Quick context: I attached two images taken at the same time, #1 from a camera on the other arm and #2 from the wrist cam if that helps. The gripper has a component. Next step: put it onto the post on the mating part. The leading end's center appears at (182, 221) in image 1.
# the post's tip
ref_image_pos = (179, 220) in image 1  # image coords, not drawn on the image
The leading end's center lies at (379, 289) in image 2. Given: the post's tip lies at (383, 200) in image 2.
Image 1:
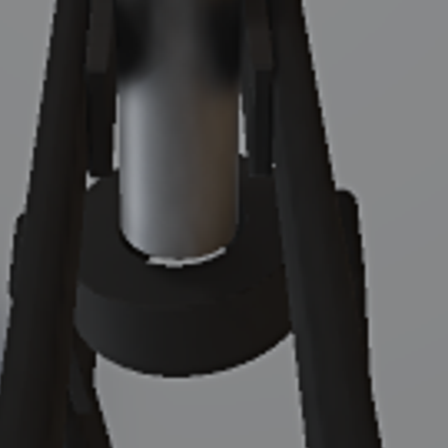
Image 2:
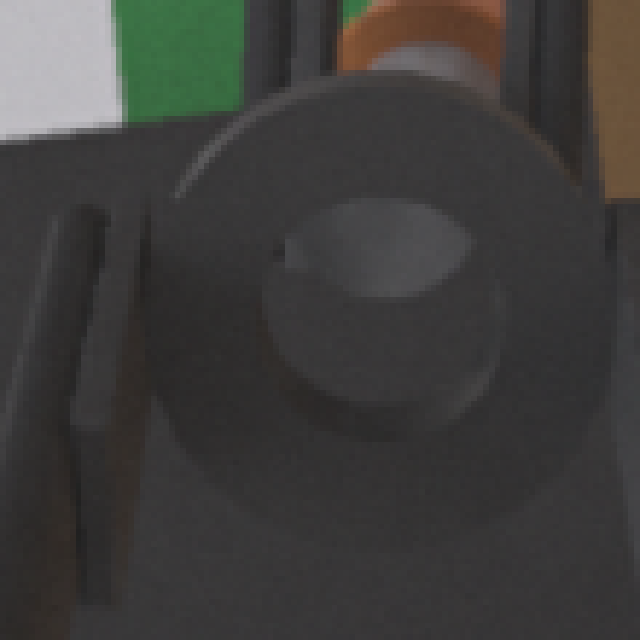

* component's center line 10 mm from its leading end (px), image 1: (190, 285)
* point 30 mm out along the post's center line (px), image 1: (180, 413)
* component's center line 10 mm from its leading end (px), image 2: (380, 320)
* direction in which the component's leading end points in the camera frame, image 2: [-0.01, -0.09, 1.00]
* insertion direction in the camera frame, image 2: [0.10, -0.09, 0.99]
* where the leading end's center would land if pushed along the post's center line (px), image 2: (385, 276)
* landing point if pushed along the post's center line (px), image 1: (181, 192)
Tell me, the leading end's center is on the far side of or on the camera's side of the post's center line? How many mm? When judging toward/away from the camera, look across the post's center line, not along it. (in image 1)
5.5 mm to the far side
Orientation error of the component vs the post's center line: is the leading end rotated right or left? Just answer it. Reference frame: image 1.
left
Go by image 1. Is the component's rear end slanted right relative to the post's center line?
yes
